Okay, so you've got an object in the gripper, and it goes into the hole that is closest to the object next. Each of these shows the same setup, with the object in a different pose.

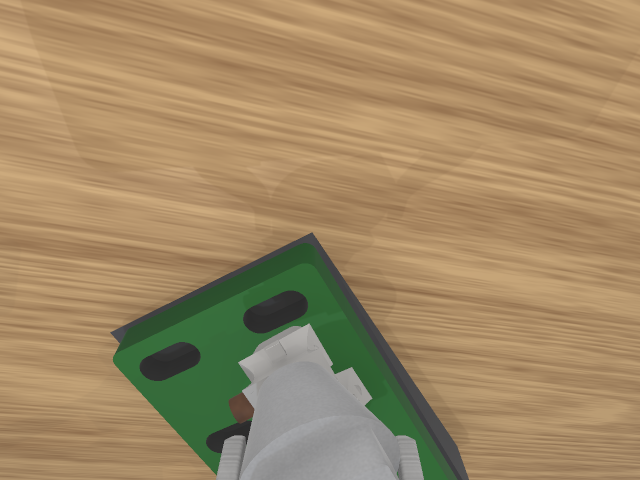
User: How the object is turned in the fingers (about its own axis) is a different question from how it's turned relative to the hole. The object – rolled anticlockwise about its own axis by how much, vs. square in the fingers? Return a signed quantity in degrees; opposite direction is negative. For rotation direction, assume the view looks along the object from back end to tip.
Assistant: 26
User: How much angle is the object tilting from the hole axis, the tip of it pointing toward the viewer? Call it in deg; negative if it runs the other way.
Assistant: -7

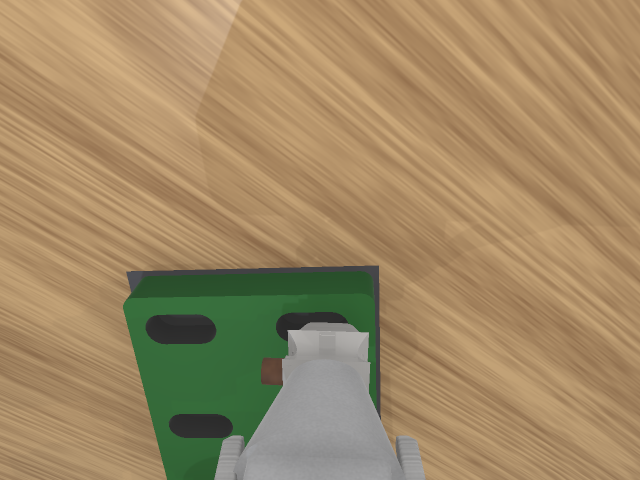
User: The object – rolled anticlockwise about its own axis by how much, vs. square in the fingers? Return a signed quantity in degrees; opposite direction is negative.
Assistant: 0
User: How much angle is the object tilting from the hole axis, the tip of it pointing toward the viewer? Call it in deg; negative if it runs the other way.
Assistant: 0

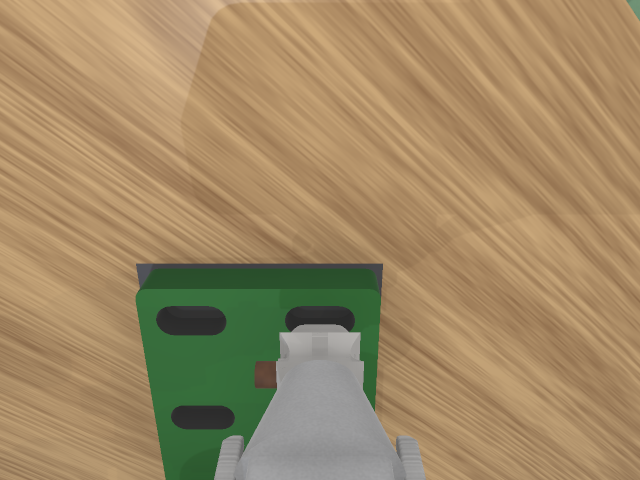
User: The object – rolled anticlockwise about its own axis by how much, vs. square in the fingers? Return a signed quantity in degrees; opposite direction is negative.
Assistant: 0
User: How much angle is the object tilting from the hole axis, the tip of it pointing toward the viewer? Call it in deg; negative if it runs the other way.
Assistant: 0

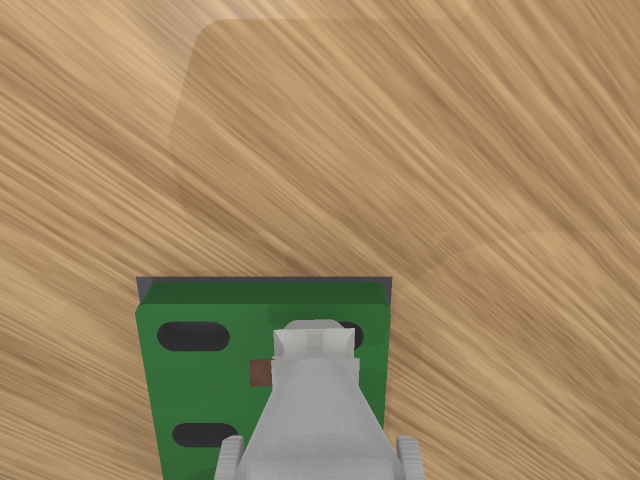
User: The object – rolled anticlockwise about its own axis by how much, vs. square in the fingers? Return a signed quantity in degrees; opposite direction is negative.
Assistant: 0
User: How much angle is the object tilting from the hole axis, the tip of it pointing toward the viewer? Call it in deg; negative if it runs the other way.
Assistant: 3

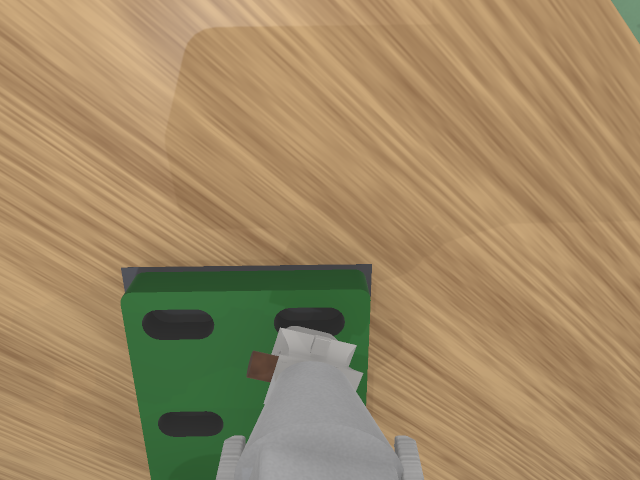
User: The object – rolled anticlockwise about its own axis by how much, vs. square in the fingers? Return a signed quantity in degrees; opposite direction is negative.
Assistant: -17
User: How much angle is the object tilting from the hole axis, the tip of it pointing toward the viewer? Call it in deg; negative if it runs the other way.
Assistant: -1

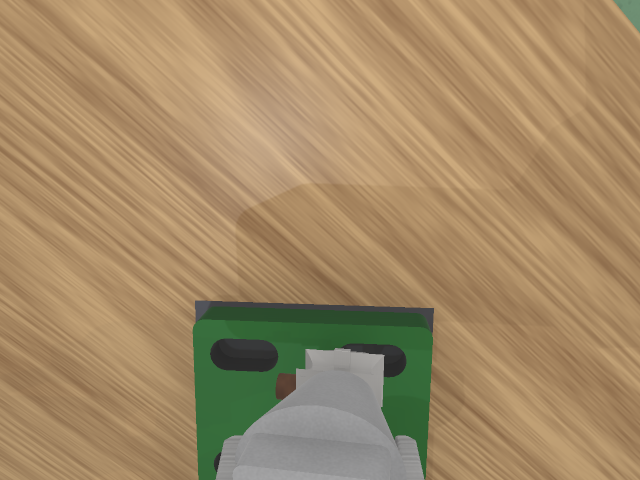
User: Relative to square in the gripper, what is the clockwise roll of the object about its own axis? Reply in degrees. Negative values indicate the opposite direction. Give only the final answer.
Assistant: 0
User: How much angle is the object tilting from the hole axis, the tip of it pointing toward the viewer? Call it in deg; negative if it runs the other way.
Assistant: 1
